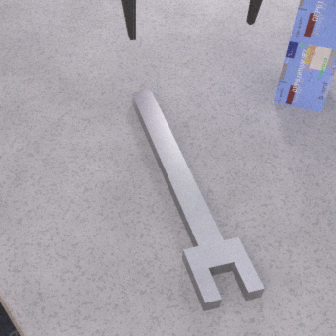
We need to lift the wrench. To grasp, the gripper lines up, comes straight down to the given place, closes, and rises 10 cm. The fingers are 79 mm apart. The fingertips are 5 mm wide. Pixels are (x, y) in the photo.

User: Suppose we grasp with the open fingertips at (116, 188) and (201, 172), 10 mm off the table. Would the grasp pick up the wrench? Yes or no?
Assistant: Yes
